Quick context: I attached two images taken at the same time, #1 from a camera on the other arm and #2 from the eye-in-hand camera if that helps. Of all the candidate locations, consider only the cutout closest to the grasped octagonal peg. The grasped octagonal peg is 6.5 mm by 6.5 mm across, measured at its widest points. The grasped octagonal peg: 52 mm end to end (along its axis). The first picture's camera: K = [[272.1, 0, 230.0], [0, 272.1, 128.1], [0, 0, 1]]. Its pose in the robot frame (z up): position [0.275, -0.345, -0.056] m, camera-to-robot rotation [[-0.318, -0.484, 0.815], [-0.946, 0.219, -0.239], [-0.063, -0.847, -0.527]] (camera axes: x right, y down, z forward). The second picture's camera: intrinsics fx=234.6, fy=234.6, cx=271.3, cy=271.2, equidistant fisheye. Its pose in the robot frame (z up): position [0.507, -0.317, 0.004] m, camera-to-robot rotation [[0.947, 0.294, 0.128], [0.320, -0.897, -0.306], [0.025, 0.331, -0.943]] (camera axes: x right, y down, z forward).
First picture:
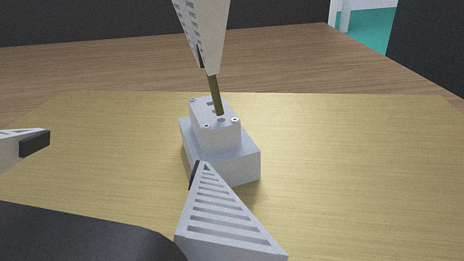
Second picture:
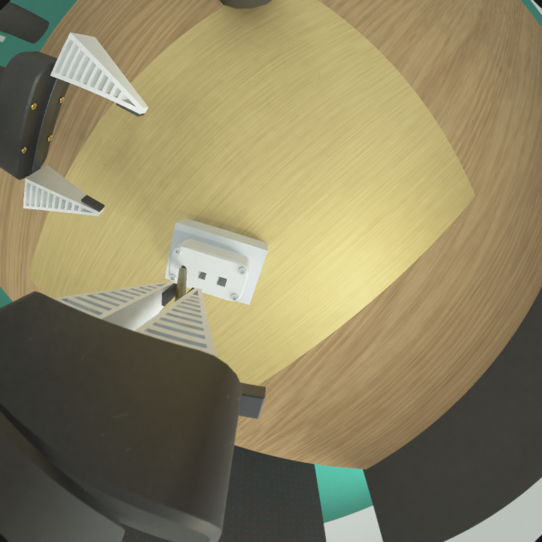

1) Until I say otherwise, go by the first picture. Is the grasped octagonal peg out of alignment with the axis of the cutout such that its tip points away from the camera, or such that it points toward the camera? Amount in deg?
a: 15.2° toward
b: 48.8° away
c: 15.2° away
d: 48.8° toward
a

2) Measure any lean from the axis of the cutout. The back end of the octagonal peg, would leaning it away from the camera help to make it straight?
No

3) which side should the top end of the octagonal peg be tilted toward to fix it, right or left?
right

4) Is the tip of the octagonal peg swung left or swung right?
It's swung right.

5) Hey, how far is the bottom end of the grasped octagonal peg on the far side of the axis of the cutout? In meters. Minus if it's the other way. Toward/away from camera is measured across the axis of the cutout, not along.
0.0014

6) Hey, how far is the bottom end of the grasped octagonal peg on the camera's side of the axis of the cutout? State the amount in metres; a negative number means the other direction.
-0.0014

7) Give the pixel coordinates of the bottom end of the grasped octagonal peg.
x=220, y=115

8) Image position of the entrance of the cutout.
x=221, y=120

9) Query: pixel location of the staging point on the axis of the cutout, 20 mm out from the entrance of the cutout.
x=219, y=97

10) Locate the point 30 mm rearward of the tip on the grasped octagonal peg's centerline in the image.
x=211, y=78

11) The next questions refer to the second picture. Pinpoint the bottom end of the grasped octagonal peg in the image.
x=182, y=271

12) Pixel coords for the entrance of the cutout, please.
x=182, y=269

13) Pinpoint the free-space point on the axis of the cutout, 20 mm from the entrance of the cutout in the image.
x=174, y=278

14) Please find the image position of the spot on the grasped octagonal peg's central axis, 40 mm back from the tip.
x=180, y=293

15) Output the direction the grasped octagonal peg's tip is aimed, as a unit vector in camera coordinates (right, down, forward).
[-0.31, -0.35, 0.88]

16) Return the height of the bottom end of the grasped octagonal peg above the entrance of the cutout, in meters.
0.0040 m

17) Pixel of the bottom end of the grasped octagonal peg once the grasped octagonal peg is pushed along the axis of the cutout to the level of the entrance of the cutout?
x=184, y=269

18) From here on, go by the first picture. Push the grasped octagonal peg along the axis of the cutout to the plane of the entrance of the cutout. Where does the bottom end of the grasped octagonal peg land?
x=220, y=119
